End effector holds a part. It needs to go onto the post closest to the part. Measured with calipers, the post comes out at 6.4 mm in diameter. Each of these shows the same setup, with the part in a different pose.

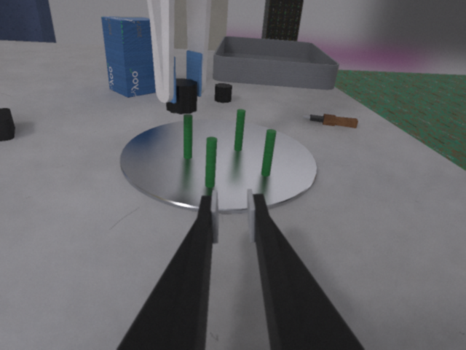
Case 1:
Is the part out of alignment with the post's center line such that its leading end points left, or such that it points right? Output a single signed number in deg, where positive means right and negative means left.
0.0
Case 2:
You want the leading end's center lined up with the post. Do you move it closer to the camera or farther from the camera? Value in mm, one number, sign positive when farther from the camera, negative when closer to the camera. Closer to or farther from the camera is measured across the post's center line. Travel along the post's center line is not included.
6.6
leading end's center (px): (181, 109)
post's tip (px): (188, 115)
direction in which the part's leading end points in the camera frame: [-0.06, 0.87, 0.49]

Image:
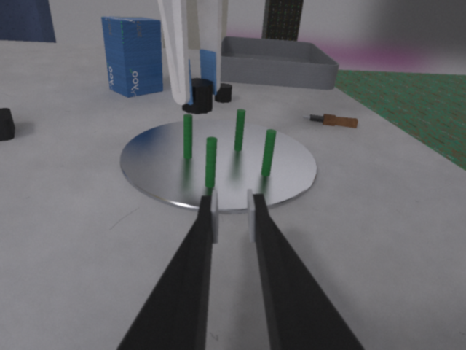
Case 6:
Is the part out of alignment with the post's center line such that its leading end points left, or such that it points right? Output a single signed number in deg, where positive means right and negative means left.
1.2
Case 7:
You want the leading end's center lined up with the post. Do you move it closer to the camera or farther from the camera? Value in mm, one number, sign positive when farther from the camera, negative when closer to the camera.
6.1
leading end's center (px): (197, 108)
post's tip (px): (188, 115)
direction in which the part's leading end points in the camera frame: [-0.05, 0.85, 0.52]
